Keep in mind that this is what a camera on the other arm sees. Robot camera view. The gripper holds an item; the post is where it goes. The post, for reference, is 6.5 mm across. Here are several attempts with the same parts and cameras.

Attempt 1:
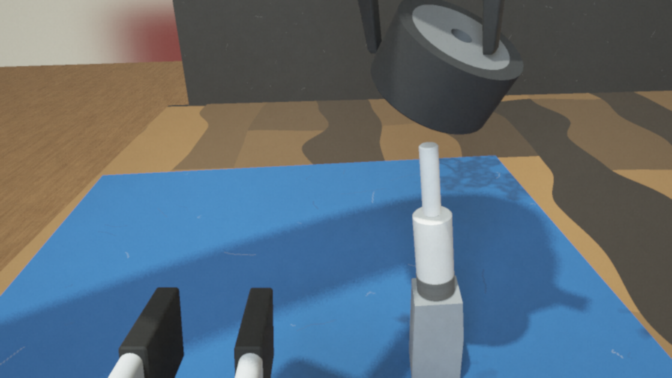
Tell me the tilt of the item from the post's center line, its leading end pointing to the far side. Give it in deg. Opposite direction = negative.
17

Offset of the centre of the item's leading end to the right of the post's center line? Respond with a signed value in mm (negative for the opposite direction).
0.9

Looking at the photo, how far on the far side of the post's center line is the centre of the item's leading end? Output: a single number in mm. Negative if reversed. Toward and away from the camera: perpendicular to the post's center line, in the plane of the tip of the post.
3.7

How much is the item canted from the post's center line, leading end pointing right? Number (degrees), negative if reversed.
-29
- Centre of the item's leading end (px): [428, 92]
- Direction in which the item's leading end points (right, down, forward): [-0.34, 0.66, 0.67]

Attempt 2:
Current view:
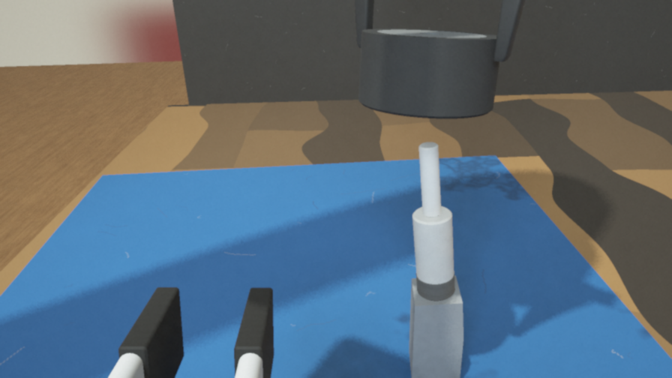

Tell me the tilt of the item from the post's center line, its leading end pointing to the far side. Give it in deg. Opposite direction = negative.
-7

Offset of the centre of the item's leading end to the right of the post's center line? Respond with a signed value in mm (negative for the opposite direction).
-0.6

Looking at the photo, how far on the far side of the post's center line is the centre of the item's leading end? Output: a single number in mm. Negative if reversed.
-4.4

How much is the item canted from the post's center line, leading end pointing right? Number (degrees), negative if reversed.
-8
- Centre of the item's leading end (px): [424, 104]
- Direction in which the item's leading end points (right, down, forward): [-0.04, 0.94, 0.34]

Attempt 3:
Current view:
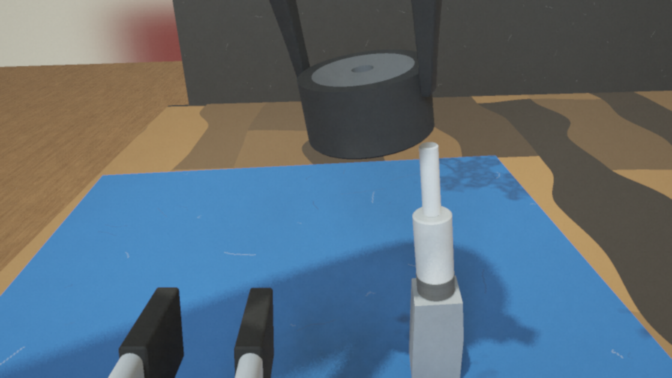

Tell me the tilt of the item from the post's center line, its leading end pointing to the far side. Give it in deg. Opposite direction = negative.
3

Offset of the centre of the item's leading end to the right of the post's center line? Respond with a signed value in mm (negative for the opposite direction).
-18.8

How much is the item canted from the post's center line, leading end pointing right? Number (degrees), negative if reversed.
2
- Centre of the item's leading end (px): [371, 132]
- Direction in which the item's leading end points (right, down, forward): [0.16, 0.87, 0.47]

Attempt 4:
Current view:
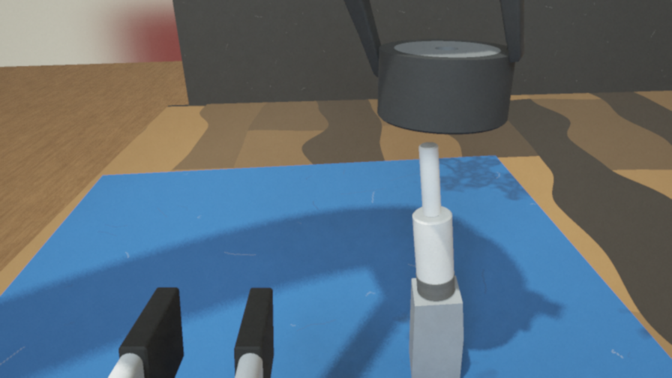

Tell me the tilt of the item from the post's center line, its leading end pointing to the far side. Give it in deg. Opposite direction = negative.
-3

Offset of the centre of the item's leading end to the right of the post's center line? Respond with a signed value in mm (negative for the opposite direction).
4.6

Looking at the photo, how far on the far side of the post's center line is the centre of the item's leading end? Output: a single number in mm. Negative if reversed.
1.1

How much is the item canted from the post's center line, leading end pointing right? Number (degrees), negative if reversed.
-7
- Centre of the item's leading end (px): [441, 115]
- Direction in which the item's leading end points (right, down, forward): [0.00, 0.92, 0.40]

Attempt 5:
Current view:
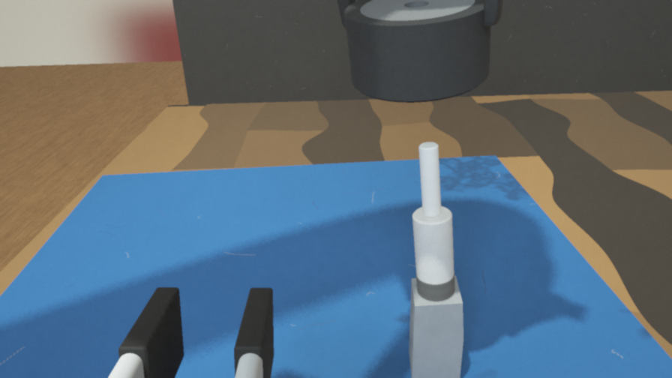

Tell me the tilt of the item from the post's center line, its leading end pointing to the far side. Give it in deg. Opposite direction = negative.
7

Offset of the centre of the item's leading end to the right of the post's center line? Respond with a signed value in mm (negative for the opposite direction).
-1.9

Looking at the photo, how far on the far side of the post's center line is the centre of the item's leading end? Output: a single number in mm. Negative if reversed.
-3.9

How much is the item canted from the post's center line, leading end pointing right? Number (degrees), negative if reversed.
-1
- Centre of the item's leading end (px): [418, 75]
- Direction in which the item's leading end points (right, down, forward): [0.11, 0.84, 0.53]

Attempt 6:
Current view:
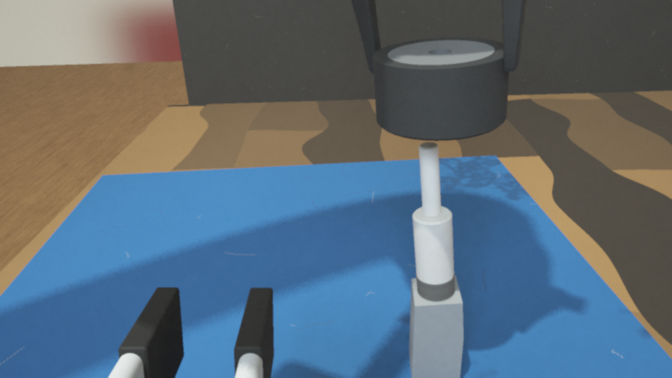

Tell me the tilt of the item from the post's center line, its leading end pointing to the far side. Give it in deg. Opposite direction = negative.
1

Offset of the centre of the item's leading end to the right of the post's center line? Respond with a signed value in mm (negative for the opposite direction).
4.2

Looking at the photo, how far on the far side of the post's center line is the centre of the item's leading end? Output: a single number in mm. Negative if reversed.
1.6

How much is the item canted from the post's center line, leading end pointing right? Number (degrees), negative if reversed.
-2
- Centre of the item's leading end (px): [440, 117]
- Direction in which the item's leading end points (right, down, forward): [0.09, 0.89, 0.45]
